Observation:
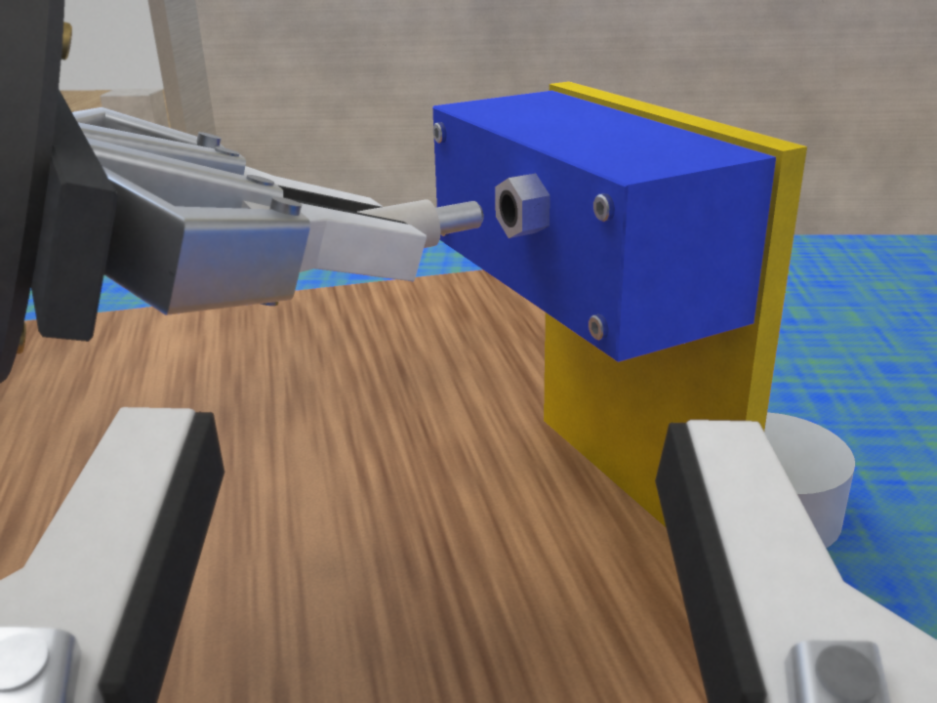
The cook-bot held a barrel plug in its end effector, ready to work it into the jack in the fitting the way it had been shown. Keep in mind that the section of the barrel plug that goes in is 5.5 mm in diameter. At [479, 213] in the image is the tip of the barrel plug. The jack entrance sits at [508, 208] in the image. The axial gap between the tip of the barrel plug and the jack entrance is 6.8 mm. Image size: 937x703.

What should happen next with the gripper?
It's lined up and straight, so guide it straight in.
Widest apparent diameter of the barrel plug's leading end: 19 px
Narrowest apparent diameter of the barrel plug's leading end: 8 px
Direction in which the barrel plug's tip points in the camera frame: [0.89, -0.23, 0.40]
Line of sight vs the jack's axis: 62°
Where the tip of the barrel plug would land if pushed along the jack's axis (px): [508, 208]
